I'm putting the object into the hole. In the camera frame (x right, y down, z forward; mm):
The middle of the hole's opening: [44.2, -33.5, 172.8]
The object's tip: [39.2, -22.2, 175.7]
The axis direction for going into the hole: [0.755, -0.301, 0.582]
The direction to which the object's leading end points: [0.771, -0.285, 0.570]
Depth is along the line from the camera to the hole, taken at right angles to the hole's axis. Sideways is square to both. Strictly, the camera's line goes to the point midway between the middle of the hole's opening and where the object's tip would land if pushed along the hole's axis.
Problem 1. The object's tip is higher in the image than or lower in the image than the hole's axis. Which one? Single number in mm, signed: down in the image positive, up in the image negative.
+9.3
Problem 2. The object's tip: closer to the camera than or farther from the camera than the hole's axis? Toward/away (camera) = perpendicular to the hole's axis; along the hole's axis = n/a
Farther
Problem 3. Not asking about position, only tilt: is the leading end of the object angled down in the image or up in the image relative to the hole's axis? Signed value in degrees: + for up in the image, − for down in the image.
-1
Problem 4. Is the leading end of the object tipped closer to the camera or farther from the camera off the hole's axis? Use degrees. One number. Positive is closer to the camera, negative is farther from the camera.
+1
